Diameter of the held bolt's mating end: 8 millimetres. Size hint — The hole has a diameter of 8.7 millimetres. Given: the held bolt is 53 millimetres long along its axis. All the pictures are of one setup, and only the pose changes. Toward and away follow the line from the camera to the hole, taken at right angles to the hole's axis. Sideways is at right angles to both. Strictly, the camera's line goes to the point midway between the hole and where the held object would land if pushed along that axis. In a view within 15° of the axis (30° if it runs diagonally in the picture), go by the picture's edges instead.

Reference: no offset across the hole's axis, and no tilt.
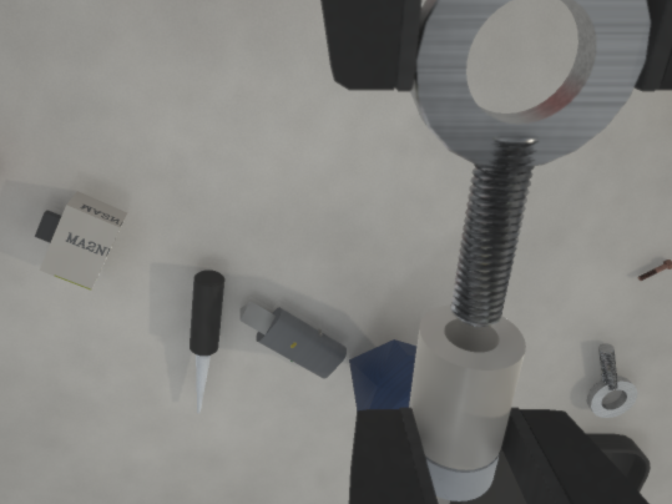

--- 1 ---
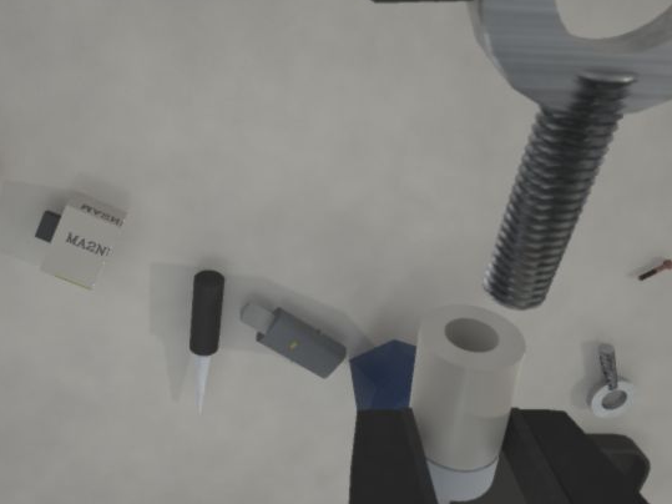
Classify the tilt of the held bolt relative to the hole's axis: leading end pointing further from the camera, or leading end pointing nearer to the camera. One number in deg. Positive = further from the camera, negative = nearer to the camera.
6.5
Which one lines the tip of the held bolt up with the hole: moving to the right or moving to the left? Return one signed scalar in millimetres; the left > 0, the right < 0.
4.3
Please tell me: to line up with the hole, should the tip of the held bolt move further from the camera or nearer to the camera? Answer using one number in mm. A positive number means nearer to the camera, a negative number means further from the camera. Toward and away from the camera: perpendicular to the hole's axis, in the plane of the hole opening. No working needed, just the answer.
-10.5
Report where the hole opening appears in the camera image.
[471, 334]
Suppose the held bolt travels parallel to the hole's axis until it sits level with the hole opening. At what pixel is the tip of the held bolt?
[491, 385]

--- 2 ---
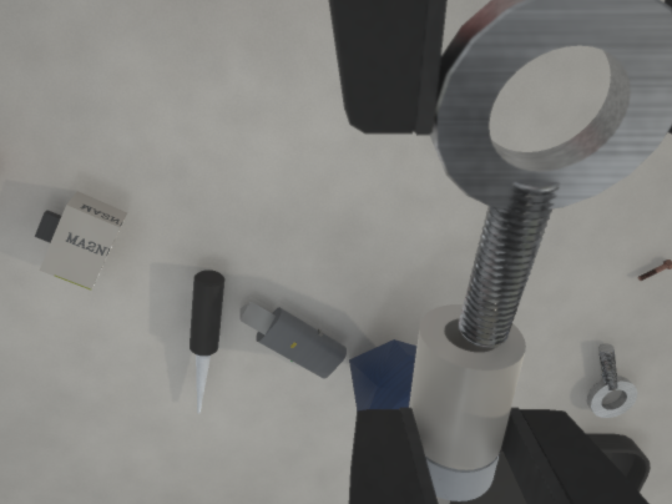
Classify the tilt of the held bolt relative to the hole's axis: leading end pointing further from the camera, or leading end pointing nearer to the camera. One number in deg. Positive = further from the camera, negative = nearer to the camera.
8.8
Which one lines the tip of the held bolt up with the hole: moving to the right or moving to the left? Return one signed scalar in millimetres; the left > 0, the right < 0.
1.5
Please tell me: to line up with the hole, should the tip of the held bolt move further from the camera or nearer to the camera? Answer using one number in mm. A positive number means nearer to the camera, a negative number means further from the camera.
0.8
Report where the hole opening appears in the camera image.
[471, 334]
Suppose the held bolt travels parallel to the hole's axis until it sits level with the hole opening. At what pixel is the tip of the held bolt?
[481, 334]

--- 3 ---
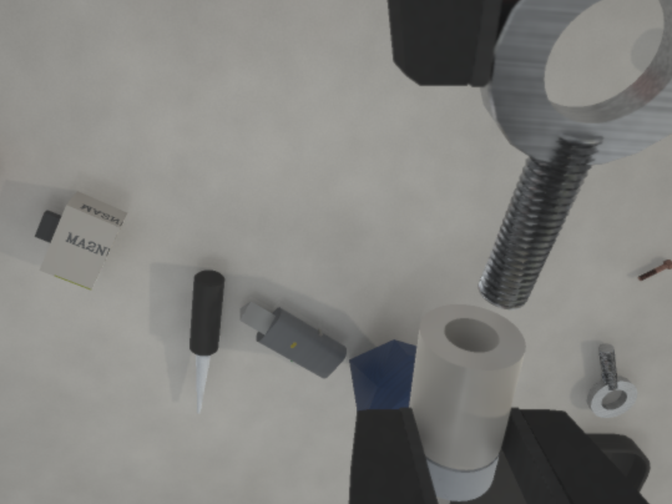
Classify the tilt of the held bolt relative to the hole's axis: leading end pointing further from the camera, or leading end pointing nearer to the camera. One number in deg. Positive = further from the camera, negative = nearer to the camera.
7.0
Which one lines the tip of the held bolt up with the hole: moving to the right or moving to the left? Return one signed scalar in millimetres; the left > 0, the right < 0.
3.3
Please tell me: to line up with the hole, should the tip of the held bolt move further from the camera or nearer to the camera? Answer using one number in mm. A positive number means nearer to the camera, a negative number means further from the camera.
4.5
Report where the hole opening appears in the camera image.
[471, 334]
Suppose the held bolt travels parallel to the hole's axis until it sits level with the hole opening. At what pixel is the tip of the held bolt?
[495, 323]
